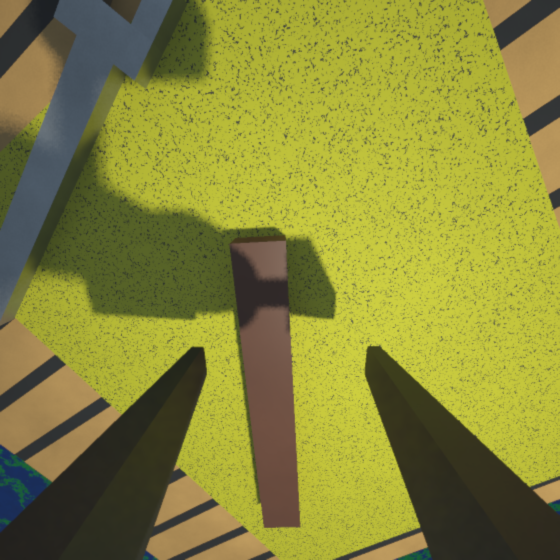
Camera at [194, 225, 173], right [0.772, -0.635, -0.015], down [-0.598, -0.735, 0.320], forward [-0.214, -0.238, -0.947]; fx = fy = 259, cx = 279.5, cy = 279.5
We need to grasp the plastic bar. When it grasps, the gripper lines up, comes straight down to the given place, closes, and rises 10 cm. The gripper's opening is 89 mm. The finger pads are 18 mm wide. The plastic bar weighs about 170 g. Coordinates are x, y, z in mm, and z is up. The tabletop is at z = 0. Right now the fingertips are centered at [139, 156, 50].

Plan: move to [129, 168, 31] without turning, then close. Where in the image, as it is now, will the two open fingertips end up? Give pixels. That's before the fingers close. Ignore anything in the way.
[190, 337] and [332, 337]

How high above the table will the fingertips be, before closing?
31 mm

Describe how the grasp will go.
The fingers miss it, and close on air.
